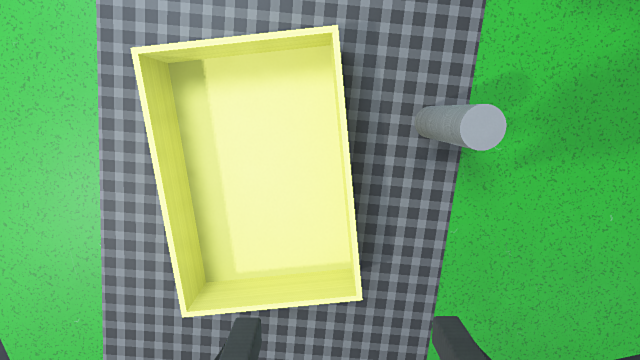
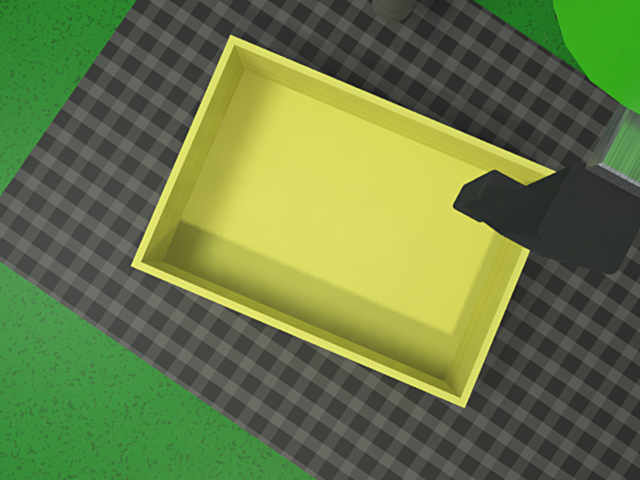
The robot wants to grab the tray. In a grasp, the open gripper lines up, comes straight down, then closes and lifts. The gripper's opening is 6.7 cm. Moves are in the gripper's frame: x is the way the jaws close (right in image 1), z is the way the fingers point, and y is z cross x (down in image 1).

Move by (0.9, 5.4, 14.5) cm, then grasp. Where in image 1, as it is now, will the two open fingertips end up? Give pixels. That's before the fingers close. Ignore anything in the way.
(303, 284) and (385, 283)

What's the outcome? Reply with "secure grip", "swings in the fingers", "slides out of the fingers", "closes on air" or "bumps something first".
bumps something first

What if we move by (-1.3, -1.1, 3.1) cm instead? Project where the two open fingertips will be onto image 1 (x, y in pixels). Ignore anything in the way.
(243, 271) and (385, 270)
